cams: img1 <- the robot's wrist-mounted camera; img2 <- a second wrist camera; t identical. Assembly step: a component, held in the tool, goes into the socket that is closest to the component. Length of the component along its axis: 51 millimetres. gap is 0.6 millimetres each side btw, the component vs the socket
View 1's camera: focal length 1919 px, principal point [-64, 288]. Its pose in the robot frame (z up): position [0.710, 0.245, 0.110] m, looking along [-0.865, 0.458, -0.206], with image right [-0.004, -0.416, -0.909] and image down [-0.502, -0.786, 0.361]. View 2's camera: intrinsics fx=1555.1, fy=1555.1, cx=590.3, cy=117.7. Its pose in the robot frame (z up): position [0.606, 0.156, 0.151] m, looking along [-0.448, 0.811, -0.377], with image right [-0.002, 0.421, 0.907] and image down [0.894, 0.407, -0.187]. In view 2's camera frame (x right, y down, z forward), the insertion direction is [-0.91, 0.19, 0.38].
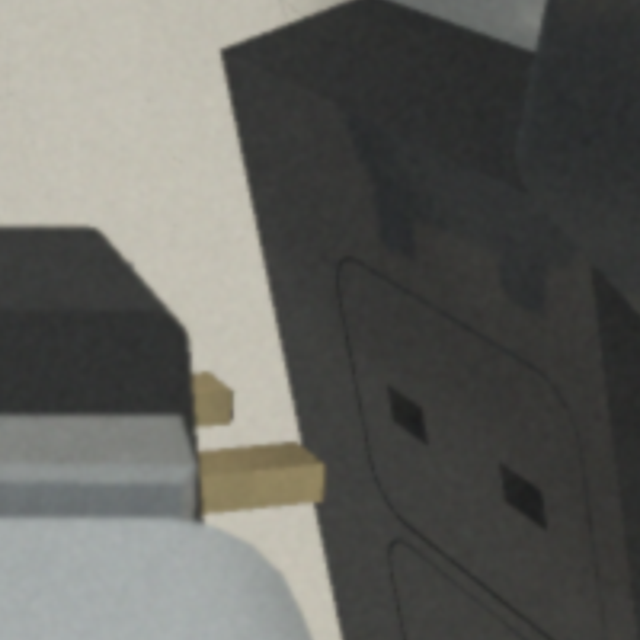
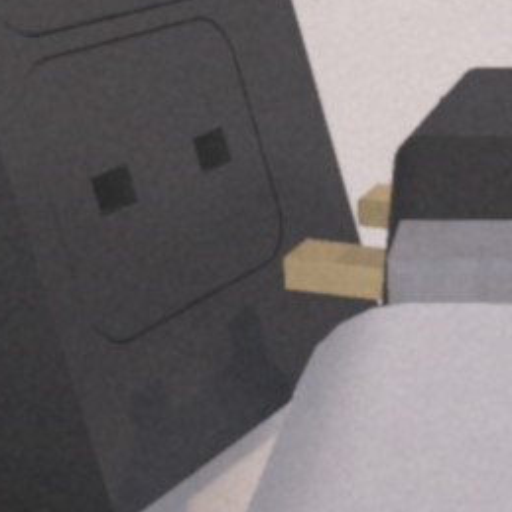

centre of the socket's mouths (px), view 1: [462, 453]
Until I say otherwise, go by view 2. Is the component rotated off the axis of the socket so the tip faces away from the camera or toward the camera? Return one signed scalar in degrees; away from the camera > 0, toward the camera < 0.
-7
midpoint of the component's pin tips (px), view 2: [331, 232]
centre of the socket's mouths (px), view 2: [166, 169]
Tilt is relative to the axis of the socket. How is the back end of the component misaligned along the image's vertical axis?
Tilted down
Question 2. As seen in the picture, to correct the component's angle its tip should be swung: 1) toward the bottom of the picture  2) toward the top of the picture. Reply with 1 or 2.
1
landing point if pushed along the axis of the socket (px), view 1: [445, 354]
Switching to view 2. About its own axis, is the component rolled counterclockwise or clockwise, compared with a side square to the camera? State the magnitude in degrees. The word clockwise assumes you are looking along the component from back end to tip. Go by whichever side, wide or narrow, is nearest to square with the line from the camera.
counterclockwise, 23°
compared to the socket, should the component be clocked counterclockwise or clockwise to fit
clockwise
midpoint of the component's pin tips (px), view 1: [266, 432]
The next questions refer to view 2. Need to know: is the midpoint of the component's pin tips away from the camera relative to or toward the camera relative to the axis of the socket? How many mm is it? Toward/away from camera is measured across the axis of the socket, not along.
away, 2.0 mm
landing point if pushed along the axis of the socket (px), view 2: [193, 258]
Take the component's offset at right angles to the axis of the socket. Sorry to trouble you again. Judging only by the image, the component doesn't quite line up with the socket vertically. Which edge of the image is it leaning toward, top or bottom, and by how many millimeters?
Bottom, 12.4 mm
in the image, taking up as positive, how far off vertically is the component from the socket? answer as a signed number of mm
-12.4 mm
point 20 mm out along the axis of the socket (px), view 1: [303, 524]
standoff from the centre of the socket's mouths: 21.9 mm
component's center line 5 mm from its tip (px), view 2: [367, 236]
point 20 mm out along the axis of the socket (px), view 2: [291, 141]
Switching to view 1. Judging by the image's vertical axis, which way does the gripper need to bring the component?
Down
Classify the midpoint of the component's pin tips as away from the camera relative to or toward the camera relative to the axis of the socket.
toward
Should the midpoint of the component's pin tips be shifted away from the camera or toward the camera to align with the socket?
away
